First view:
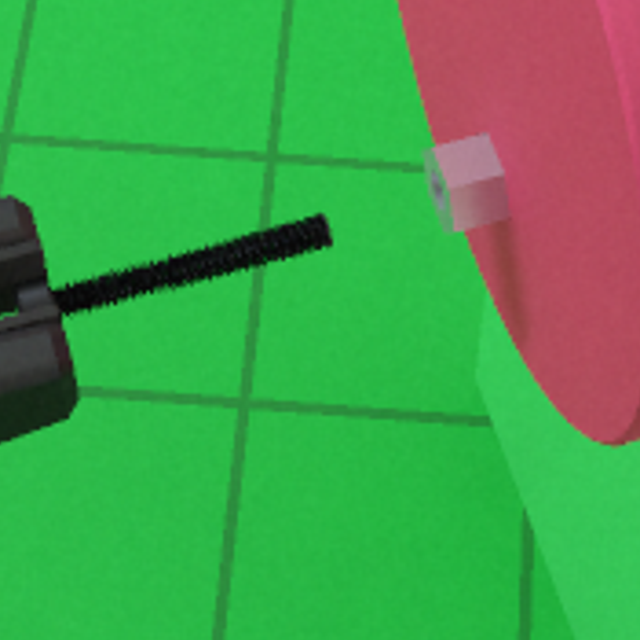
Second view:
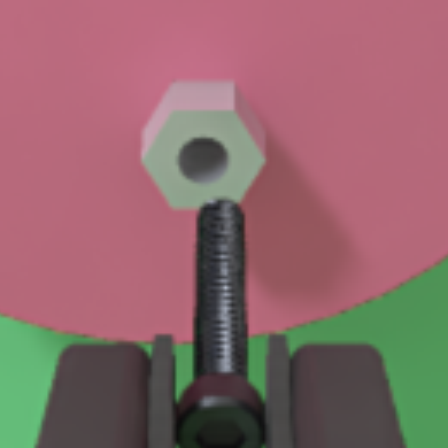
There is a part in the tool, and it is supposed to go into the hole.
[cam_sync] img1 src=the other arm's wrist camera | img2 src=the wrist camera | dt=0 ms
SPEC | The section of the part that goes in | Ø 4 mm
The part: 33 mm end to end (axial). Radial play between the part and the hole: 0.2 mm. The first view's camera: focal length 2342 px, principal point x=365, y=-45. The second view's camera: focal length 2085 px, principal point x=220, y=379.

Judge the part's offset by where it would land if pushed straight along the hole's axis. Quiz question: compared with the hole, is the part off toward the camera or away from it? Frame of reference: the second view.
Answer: Toward it
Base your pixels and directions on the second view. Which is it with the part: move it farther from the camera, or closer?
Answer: Move it farther from the camera, 0.9 mm.
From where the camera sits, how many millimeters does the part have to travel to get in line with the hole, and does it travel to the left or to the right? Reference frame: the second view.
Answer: 1.5 mm, to the left
